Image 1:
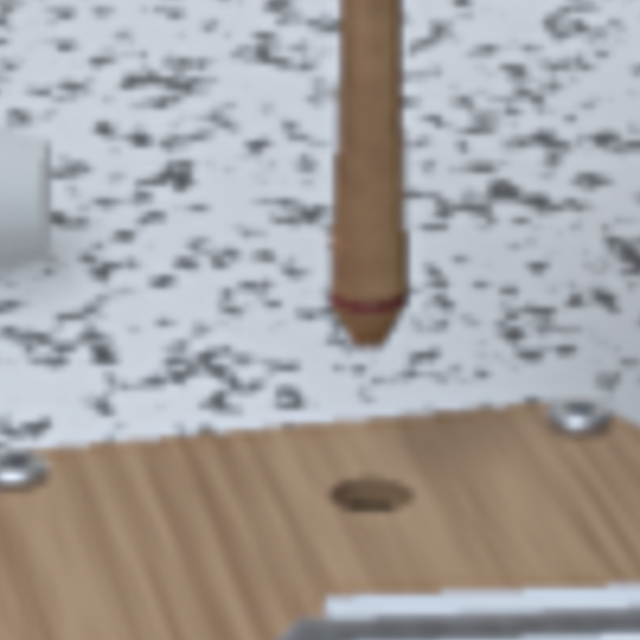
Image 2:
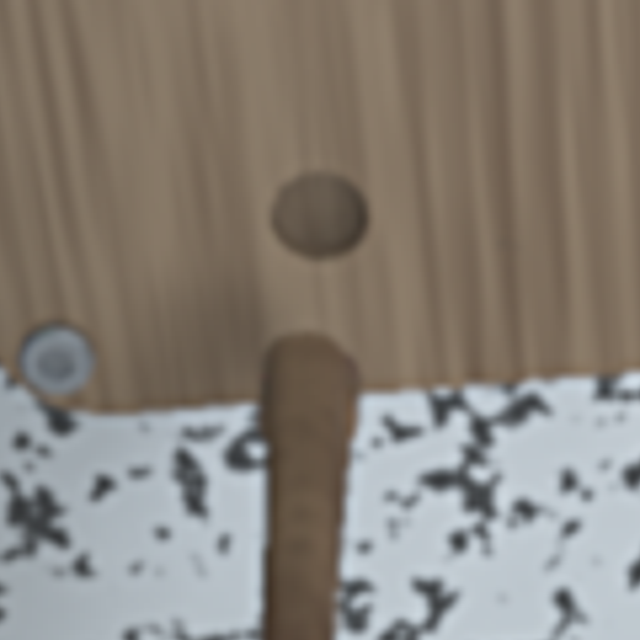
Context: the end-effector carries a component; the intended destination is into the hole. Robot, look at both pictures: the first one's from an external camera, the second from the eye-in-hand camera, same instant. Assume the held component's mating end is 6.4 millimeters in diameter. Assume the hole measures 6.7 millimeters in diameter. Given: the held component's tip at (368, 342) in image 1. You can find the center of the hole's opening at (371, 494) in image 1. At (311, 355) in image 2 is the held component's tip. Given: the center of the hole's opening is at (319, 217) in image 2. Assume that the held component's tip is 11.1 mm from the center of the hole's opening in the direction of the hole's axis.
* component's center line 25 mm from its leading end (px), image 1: (370, 47)
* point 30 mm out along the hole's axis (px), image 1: (373, 143)
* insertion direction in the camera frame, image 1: [-0.01, 0.90, 0.44]
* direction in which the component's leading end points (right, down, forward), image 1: [-0.01, 0.90, 0.44]
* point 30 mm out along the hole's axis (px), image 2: (310, 430)
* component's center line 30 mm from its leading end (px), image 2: (299, 605)
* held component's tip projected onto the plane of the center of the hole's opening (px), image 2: (314, 282)
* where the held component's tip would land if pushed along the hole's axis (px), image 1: (368, 467)

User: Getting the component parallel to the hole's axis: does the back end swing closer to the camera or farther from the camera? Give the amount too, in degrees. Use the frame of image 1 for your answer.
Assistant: 0 degrees

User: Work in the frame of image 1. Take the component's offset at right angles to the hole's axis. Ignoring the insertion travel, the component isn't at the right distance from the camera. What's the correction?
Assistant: Bring it closer to the camera.

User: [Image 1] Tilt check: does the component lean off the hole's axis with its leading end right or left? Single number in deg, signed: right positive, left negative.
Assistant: 0

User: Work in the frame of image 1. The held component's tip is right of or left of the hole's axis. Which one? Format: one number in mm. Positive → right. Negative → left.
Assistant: -0.3
